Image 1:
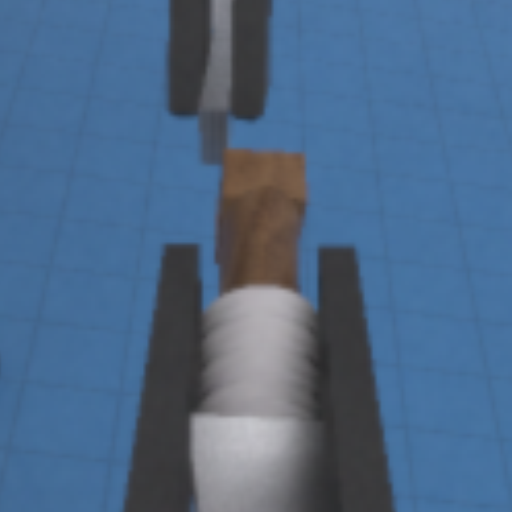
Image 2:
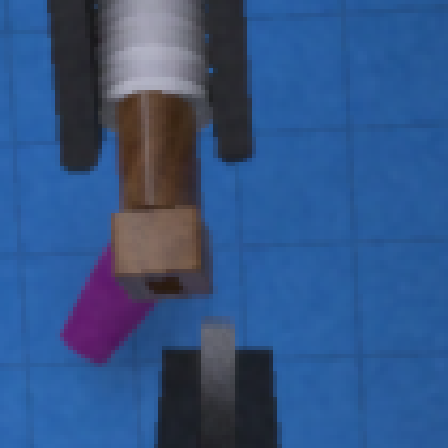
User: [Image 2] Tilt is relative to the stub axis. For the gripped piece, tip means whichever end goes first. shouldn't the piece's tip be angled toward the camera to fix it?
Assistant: no
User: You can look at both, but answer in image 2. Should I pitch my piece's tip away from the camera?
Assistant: Yes.
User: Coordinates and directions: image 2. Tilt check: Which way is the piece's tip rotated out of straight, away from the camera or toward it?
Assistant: The tip is rotated 20° toward the camera.
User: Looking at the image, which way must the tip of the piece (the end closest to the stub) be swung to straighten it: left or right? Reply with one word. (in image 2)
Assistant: left
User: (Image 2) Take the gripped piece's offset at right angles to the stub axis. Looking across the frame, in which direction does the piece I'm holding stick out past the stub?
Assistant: To the left.
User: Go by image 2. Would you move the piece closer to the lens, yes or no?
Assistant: Yes
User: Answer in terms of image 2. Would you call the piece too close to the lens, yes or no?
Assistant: No
